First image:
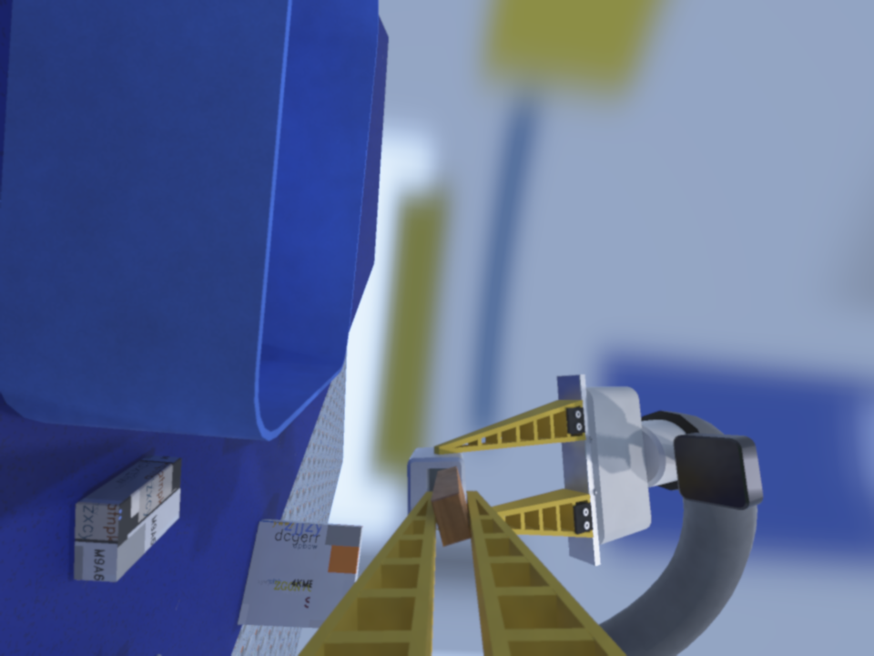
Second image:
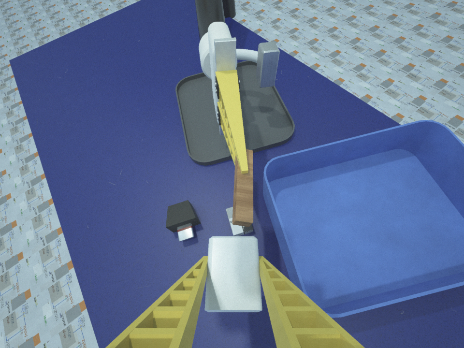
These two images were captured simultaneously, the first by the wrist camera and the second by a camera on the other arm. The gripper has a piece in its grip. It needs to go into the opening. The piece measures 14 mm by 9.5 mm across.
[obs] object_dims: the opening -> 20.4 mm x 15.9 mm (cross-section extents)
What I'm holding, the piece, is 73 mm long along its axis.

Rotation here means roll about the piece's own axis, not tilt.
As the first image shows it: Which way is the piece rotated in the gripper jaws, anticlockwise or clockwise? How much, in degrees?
anticlockwise, 14.9°
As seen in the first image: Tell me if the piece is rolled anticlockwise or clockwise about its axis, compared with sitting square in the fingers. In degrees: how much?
anticlockwise, 14.9°
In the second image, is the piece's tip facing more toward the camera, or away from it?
toward
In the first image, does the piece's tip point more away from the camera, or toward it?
away
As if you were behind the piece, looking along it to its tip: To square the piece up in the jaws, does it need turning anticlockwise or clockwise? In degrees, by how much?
clockwise, 14.9°
